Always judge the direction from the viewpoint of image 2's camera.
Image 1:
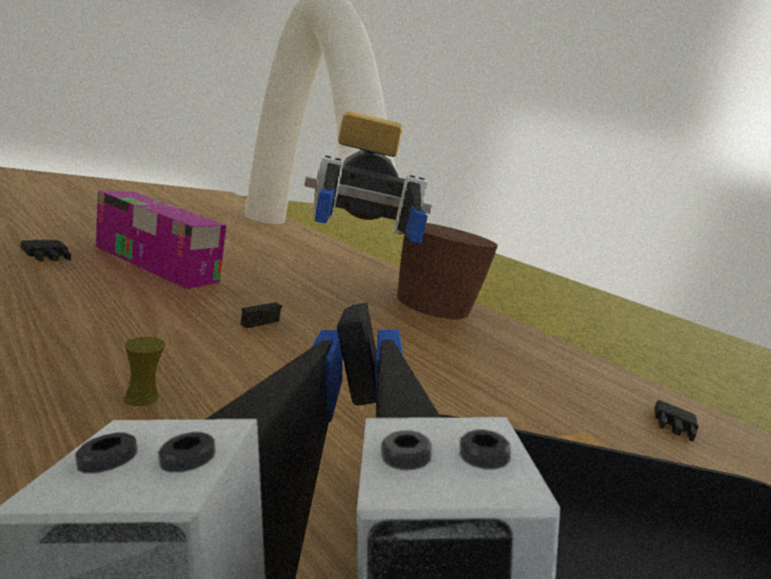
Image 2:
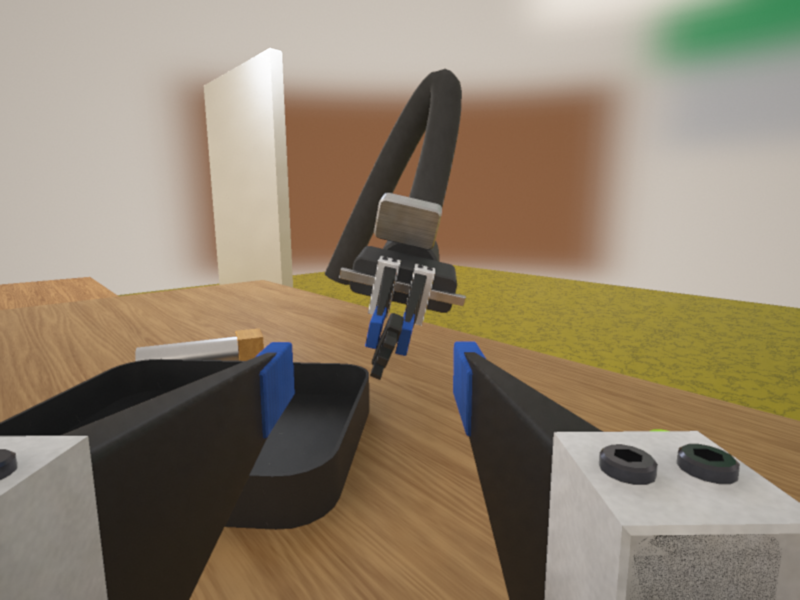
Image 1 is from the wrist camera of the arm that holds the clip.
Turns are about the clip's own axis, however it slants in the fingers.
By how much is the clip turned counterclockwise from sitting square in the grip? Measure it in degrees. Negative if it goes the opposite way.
-10
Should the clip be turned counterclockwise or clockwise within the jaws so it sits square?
Counterclockwise
